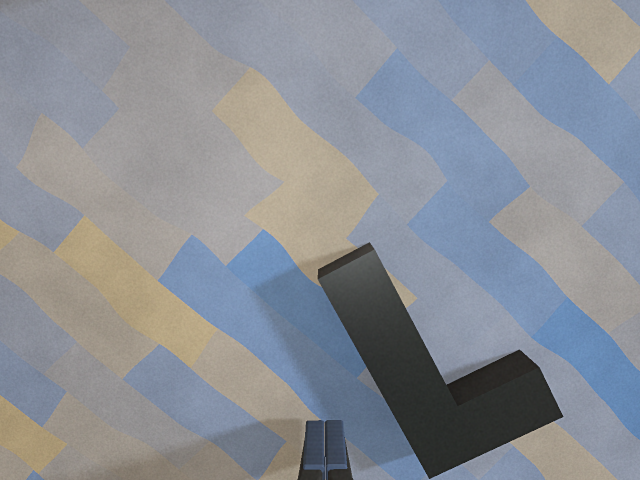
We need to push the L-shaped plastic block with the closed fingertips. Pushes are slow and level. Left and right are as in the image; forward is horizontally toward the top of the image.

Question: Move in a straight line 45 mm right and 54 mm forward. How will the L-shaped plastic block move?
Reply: It slides, and turns clockwise by about 35° (seen from above).
